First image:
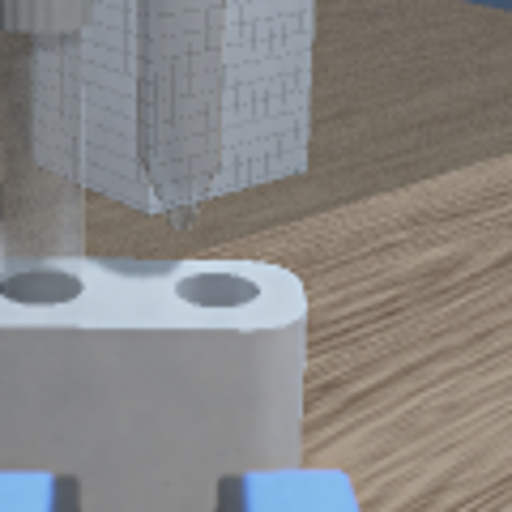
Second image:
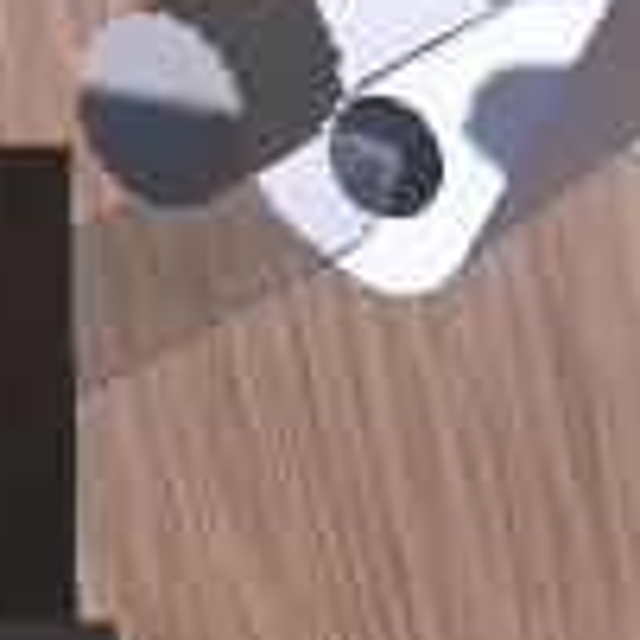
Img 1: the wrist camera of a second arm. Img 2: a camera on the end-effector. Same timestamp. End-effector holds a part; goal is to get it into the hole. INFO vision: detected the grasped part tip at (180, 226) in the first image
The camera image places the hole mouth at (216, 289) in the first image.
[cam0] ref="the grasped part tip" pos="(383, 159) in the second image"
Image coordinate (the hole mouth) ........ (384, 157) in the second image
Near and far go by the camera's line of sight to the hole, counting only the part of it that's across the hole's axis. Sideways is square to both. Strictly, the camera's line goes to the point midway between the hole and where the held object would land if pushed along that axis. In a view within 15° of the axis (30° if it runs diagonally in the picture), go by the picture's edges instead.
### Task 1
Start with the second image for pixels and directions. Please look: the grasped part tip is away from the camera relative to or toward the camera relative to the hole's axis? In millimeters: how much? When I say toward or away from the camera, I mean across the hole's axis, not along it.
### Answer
toward, 6.8 mm
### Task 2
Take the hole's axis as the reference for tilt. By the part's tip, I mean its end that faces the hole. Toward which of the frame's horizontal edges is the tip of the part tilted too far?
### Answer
Toward the bottom edge
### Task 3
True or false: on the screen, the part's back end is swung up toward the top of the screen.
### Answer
True
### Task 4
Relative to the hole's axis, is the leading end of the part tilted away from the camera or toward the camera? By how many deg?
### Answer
0°
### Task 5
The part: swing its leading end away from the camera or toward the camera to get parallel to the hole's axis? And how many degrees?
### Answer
0°
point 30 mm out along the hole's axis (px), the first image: (221, 114)
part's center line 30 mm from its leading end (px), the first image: (180, 51)
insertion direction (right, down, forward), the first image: [-0.01, 0.96, 0.27]
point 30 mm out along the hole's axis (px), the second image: (229, 252)
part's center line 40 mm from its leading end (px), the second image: (143, 278)
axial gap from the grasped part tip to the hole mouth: 9.9 mm
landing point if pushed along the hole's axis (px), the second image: (431, 130)
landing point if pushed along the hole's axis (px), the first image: (179, 281)
